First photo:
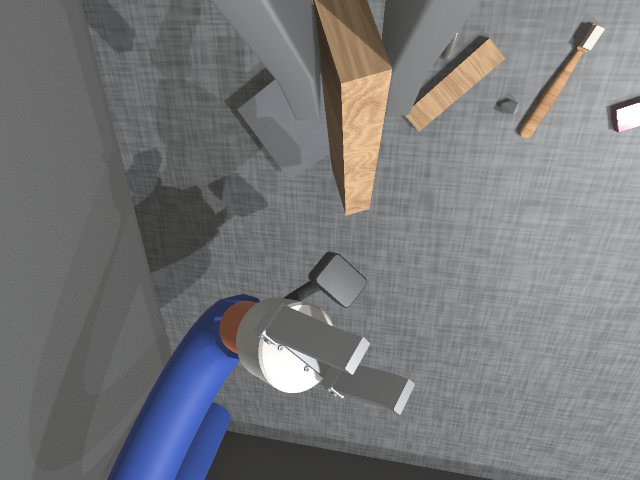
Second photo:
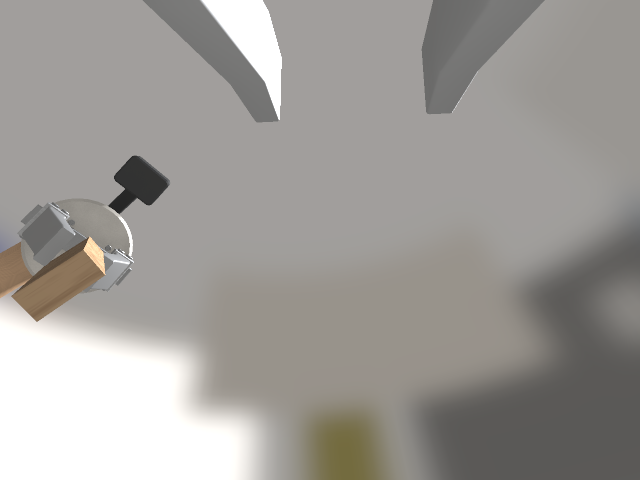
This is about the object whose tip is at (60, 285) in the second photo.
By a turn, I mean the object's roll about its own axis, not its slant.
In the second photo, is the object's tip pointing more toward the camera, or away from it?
toward

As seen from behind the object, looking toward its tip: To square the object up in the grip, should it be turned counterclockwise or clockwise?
clockwise

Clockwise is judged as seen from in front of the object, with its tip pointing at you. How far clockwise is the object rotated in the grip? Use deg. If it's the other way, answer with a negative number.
15

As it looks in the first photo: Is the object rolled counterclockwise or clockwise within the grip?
counterclockwise

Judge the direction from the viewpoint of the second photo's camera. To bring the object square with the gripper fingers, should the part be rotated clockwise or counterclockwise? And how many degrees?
15° counterclockwise
